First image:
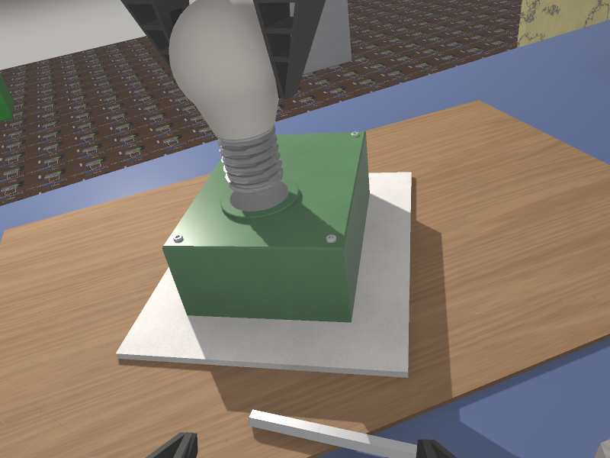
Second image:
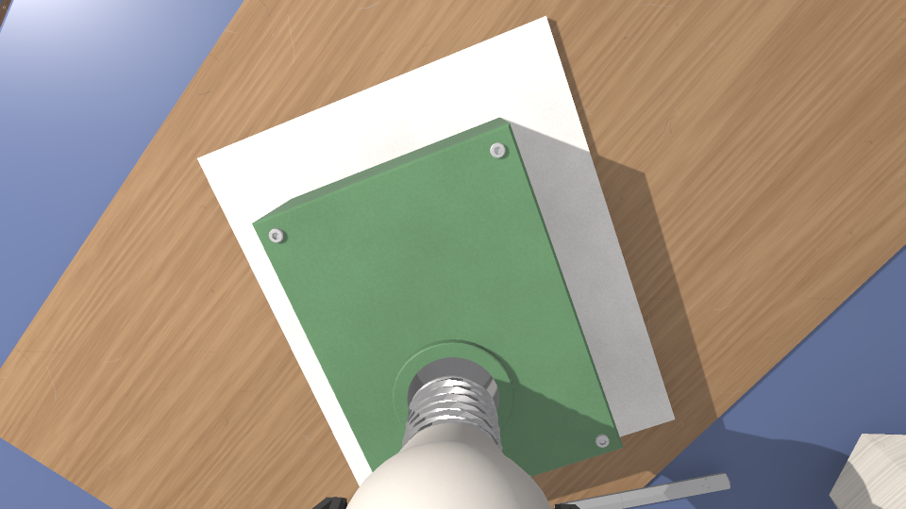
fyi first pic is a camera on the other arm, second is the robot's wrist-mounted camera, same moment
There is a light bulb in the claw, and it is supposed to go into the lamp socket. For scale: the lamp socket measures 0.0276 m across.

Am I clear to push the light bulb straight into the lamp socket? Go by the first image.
Yes. It's lined up and straight, so slide it straight in.
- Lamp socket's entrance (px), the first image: (259, 194)
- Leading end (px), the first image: (255, 179)
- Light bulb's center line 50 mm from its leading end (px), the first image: (232, 68)
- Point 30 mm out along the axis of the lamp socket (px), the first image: (246, 134)
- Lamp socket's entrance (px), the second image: (453, 399)
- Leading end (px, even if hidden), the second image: (452, 413)
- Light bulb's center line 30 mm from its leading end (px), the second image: (451, 480)
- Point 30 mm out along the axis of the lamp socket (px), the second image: (451, 460)
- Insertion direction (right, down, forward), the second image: [0.02, -0.27, 0.96]
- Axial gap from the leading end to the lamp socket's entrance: 7.9 mm
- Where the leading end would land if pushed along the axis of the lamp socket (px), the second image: (452, 399)
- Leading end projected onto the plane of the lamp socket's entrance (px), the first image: (259, 194)
